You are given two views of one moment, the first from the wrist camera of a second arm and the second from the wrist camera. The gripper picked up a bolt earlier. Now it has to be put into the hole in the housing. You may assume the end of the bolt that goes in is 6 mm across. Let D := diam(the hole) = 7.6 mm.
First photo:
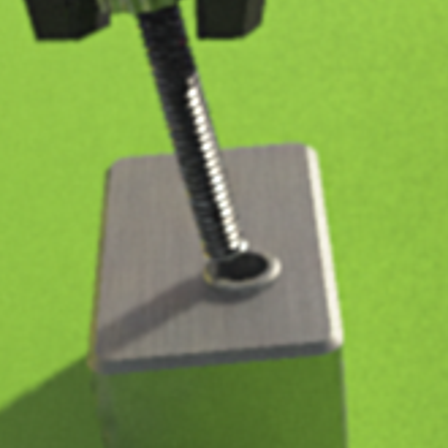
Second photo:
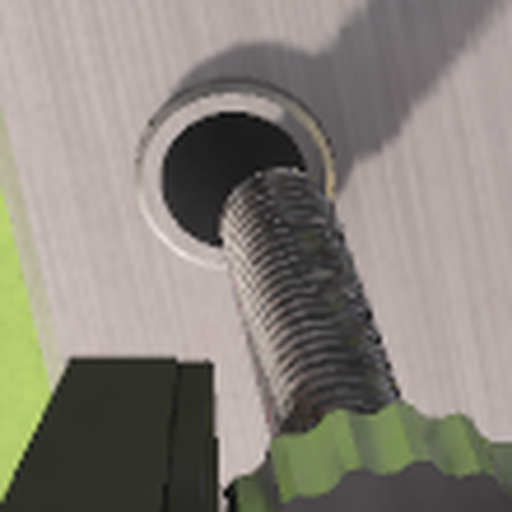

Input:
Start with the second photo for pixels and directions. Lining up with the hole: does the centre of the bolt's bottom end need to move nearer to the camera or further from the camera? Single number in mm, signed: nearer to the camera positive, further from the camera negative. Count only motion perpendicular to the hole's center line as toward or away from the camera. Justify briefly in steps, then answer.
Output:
The second photo: tip at [277, 220], hole at [234, 181]
The first photo: tip at [225, 250], hole at [241, 266]
Let g be the gap along the axis, d the offset away from the second photo's camera, and s the offset to the right in the second photo
s ≈ 2.4 mm
In the second photo it looks 1.6 mm out along the axis: 0.35 g + 0.94 d - 0.02 s = 1.6
In the first photo it looks 2.3 mm out along the axis: 0.84 g + 0.51 d + 0.18 s = 2.3
Solving: g = 1.5 mm, d = 1.2 mm
Answer: 1.2

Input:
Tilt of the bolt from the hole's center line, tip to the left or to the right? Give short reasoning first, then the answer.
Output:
Tip at [277, 220]
30 mm back along its center line: [357, 489]
If it were straight, that would be at [249, 487]
The difference has a component of 107.4 px to the right
At about 24.65 px/mm, that's 107.4 / 24.65 = 4.4 mm
Its back end leans asin(4.4 / 30) = 8° that way, so its tip points to the left
Answer: Left
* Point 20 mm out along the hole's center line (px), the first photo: [226, 132]
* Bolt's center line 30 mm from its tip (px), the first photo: [166, 44]
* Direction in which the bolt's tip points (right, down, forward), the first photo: [0.20, 0.79, 0.57]
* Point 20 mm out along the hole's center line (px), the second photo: [210, 338]
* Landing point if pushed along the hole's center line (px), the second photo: [278, 209]
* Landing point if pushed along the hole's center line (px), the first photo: [226, 259]
